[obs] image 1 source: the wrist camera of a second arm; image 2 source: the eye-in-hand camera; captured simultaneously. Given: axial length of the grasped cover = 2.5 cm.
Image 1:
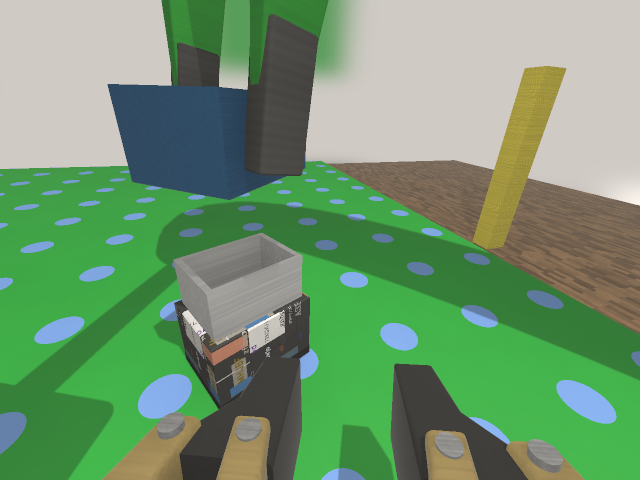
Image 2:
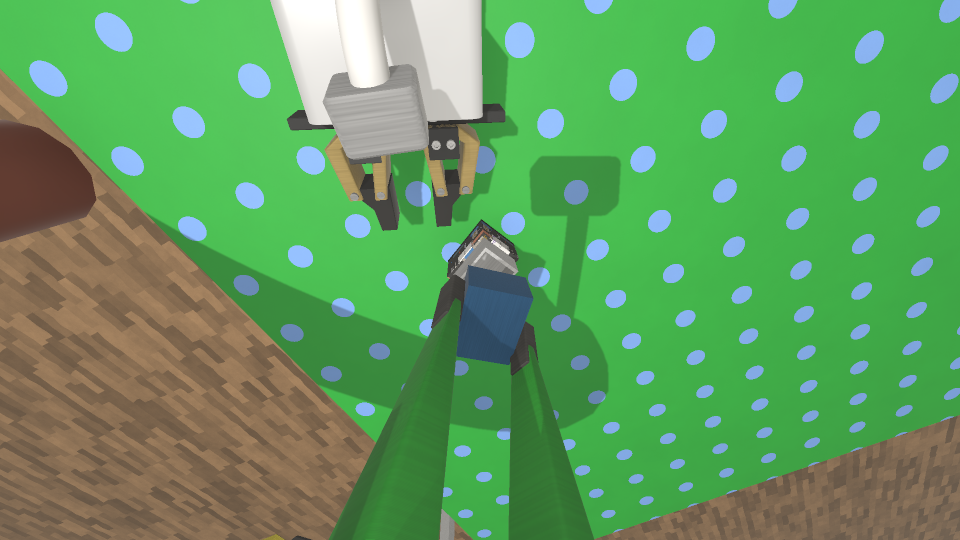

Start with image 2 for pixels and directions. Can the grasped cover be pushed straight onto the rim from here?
Not yet. Turn the grasped cover 23.8 deg clockwise, as seen from its tail end. Then push it straight on.
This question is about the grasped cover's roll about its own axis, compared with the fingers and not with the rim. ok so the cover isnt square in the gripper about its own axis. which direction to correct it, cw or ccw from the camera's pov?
cw
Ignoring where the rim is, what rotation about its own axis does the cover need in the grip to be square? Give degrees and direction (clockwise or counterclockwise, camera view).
23.8° clockwise
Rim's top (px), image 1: [239, 257]
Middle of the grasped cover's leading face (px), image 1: [230, 174]
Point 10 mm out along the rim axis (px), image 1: [237, 233]
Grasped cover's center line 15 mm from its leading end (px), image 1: [226, 126]
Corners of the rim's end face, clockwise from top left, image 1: [173, 259], [261, 232], [302, 255], [206, 294]
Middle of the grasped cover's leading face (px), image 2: [487, 304]
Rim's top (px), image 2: [484, 280]
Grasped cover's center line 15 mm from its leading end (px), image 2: [489, 317]
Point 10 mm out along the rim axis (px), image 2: [485, 287]
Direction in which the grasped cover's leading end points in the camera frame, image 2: [-0.07, -0.43, 0.90]
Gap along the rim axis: 31.5 mm
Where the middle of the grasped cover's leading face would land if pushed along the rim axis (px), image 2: [484, 280]
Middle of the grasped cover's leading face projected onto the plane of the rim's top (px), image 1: [239, 257]
